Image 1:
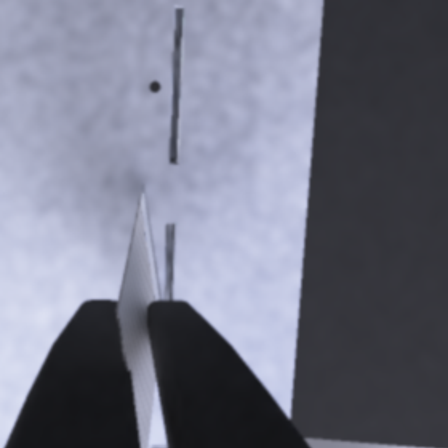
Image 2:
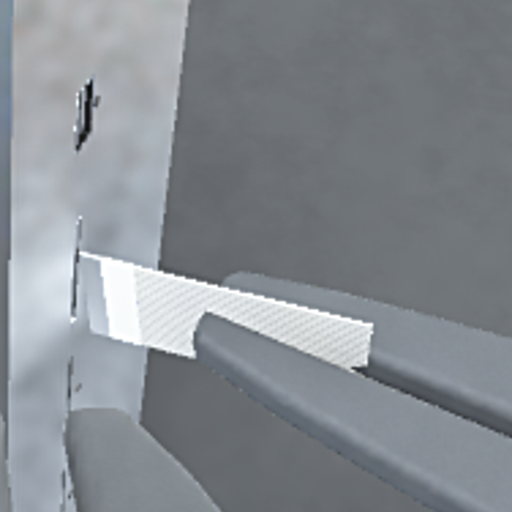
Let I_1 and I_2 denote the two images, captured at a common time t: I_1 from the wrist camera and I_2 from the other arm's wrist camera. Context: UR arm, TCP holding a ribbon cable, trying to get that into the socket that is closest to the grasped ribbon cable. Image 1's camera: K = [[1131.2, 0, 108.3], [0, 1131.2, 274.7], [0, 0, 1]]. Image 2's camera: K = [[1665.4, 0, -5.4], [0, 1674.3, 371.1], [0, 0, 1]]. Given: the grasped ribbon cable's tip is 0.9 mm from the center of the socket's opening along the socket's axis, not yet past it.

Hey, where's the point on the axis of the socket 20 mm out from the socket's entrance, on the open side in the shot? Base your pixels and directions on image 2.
(176, 315)
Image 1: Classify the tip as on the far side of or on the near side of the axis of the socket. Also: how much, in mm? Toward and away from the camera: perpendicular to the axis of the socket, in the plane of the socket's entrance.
9 mm to the near side
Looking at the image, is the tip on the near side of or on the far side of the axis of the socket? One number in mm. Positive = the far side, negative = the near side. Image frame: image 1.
-9
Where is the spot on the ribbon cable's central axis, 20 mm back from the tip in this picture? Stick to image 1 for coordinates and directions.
(146, 297)
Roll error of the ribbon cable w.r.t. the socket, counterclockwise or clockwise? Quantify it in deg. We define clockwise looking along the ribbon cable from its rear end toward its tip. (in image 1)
9.7° counterclockwise
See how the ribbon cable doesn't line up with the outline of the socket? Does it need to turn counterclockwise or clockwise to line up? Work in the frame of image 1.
clockwise
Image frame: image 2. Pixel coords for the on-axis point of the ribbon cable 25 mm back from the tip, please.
(217, 326)
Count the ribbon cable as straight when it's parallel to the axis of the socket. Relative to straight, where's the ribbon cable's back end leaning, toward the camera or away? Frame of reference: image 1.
It's leaning away from the camera.
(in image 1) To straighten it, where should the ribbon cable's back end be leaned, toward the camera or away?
It should be leaned toward the camera.
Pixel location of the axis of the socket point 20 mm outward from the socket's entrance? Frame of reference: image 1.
(178, 335)
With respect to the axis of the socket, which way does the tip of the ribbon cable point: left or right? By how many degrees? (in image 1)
8.0° right
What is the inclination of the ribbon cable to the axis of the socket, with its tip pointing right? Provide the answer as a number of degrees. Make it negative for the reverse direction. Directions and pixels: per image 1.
+8.0
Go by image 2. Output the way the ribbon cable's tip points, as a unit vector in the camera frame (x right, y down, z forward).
[-0.92, -0.25, 0.29]
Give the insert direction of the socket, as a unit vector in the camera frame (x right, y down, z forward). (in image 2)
[-0.87, -0.39, 0.30]
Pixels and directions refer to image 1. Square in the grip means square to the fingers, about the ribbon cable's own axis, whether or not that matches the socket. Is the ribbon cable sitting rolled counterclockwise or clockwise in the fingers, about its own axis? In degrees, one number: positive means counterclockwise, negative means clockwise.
+10.0
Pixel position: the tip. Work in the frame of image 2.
(85, 293)
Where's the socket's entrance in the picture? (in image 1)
(168, 293)
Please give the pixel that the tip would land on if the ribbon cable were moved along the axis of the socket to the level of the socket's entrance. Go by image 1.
(153, 250)
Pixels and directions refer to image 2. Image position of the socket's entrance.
(75, 272)
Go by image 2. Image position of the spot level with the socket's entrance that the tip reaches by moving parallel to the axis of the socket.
(81, 291)
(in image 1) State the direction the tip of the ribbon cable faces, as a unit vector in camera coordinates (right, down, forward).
[0.10, -0.40, 0.91]
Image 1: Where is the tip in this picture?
(153, 251)
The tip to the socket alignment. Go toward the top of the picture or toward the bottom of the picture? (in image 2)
up
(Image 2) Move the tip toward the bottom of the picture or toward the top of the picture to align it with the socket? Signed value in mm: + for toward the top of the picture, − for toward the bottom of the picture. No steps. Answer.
+3
